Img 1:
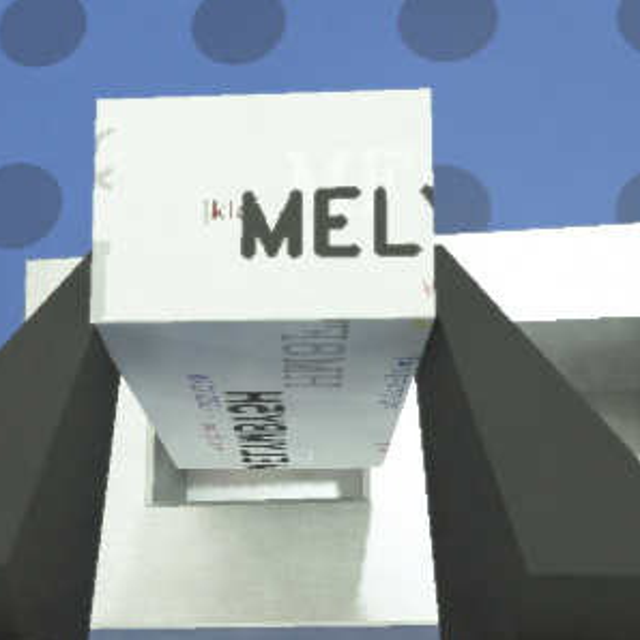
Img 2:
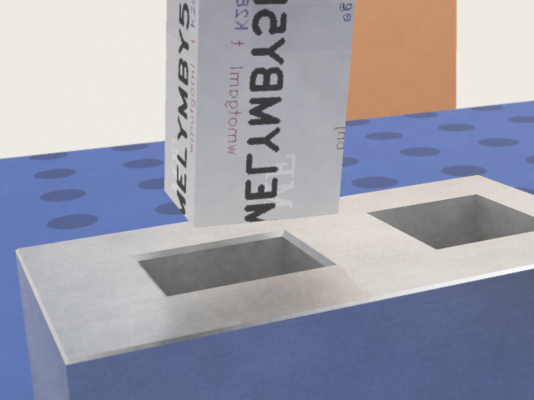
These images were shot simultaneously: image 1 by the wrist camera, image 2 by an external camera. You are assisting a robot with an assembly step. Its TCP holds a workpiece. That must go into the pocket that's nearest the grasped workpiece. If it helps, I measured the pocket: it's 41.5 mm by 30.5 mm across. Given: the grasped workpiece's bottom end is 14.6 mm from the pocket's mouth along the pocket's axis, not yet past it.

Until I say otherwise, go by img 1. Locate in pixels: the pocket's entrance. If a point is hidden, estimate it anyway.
(255, 423)

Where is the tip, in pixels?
(279, 398)

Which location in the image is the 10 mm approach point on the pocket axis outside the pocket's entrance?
(250, 407)

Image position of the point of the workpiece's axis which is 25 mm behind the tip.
(276, 362)

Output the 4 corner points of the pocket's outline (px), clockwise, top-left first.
(154, 357), (359, 347), (363, 494), (151, 500)

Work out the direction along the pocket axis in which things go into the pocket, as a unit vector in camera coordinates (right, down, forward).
[0.15, 0.26, 0.95]

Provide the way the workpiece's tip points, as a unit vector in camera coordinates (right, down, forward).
[0.09, 0.16, 0.98]

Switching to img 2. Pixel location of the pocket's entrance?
(230, 260)

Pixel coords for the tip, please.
(249, 202)

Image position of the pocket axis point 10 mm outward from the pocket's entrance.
(228, 222)

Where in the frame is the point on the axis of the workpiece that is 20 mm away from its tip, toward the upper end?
(252, 126)

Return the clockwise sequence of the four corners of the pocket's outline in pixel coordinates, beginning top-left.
(137, 256), (281, 231), (329, 263), (169, 293)

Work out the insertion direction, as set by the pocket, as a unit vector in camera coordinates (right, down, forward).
[0.05, 0.96, 0.27]

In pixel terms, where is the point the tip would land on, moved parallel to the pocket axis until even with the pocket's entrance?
(252, 256)

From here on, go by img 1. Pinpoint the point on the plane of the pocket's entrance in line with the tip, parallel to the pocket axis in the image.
(285, 423)

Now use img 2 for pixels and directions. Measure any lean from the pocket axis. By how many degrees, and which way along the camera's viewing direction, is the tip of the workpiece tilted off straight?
5° away from the camera

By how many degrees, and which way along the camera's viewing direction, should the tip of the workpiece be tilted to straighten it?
5° toward the camera

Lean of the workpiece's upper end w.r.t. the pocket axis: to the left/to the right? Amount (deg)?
right, 5°

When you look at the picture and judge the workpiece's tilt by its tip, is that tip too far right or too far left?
The tip is too far left.

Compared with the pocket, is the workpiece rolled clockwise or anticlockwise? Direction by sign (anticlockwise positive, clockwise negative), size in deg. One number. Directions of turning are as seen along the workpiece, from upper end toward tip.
-1

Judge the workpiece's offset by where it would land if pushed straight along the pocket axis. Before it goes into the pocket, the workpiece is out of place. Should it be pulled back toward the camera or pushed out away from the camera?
Pulled back

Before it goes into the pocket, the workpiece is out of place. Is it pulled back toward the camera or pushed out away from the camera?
Pushed out
